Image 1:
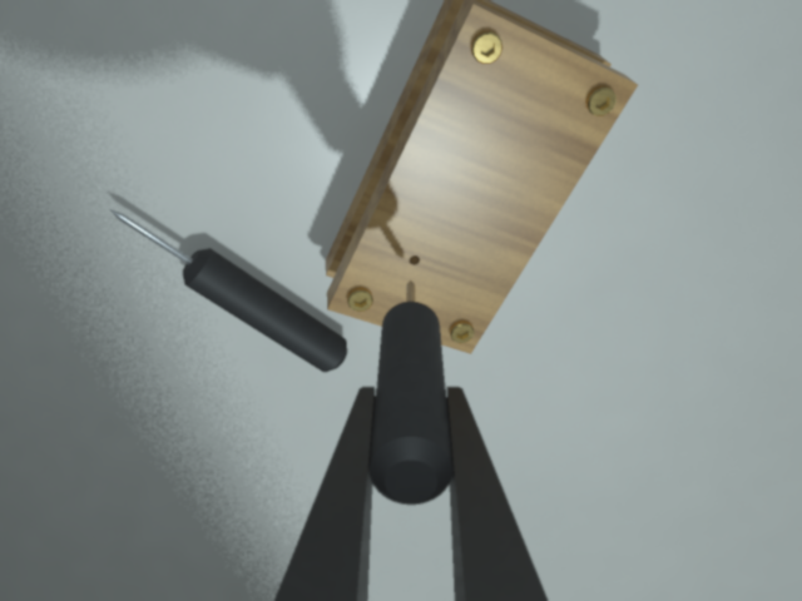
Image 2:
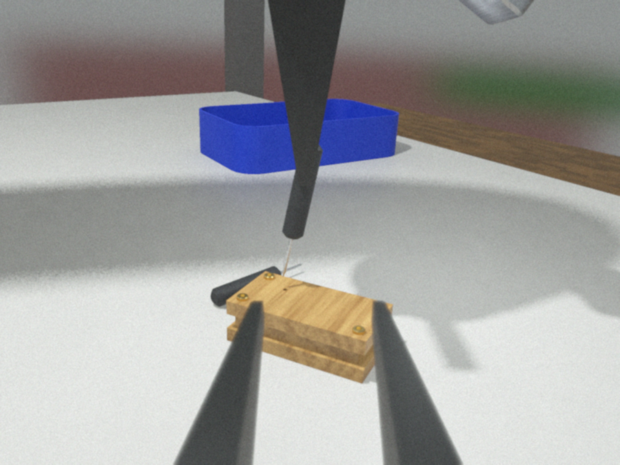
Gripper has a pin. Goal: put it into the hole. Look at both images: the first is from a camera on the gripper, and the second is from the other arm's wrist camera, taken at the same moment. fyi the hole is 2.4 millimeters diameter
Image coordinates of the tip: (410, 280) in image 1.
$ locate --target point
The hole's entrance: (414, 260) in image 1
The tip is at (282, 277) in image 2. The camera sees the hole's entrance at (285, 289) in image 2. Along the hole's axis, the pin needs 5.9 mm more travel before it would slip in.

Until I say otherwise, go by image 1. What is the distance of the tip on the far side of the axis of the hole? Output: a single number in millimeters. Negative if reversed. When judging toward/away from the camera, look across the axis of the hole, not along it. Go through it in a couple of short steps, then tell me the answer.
Image 1: tip at (410, 280), hole at (414, 260)
Image 2: tip at (282, 277), hole at (285, 289)
Let g be the gap along the axis, d the offset away from image 1's camera, and s the offset to the right in image 1
s ≈ -1.8 mm
In image 1 it looks 3.9 mm out along the axis: 0.52 g + 0.85 d + 0.01 s = 3.9
In image 2 it looks 5.9 mm out along the axis: 0.89 g - 0.08 d - 0.46 s = 5.9
Solving: g = 5.8 mm, d = 1.1 mm
So: 1.1
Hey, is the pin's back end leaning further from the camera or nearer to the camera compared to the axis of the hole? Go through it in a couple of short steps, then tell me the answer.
Tip at (410, 280)
50 mm back along its center line: (410, 410)
If it were straight, that would be at (451, 455)
The difference has a component of 47.8 px nearer to the camera
At about 4.87 px/mm, that's 47.8 / 4.87 = 9.8 mm
Its back end leans asin(9.8 / 50) = 11° that way, so its tip points further from the camera
So: Nearer
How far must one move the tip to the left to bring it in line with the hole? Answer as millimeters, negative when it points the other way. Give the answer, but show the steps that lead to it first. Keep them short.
Tip at (410, 280), hole at (414, 260)
Gap along the axis ≈ 5.9 mm
Pushed straight in, it lands at (407, 266)
Its miss has a component of 8.3 px to the left
Scale that way ≈ 4.65 px/mm
Offset = 8.3 / 4.65 = 1.8 mm
So: -1.8
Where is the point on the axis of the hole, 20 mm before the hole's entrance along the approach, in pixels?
(427, 312)
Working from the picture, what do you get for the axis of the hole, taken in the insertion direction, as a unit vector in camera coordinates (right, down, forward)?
[-0.11, -0.55, 0.83]
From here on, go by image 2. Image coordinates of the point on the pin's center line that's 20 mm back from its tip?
(291, 238)
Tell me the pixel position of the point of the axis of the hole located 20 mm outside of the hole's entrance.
(286, 252)
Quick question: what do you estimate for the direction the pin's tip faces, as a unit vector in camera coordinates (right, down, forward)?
[-0.22, 0.94, 0.25]
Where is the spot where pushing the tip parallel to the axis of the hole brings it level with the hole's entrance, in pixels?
(282, 288)
